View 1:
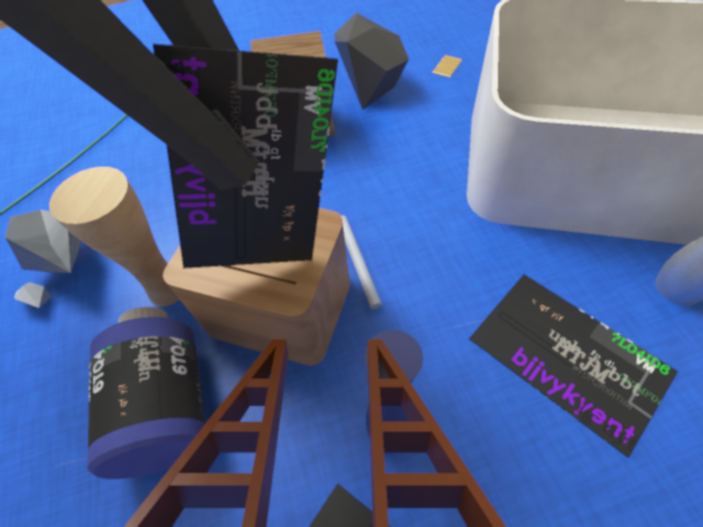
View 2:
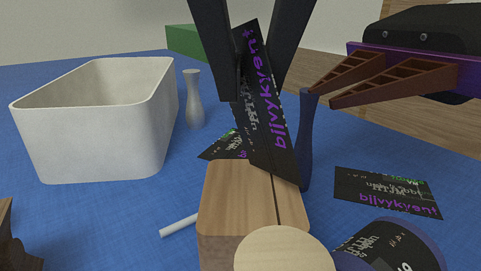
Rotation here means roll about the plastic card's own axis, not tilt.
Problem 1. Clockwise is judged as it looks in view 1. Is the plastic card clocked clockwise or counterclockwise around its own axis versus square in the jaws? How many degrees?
counterclockwise, 31°

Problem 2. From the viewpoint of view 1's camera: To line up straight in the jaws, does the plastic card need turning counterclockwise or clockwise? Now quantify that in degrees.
clockwise, 31°

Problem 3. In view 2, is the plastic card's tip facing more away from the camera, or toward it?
away
